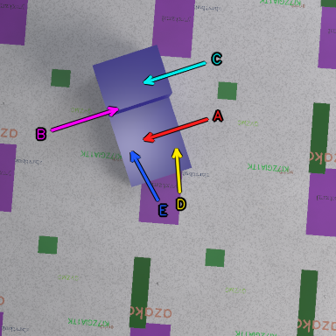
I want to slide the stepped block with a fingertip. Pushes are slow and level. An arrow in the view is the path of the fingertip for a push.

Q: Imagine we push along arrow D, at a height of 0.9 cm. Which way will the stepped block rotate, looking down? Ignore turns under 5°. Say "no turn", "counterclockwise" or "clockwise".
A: counterclockwise
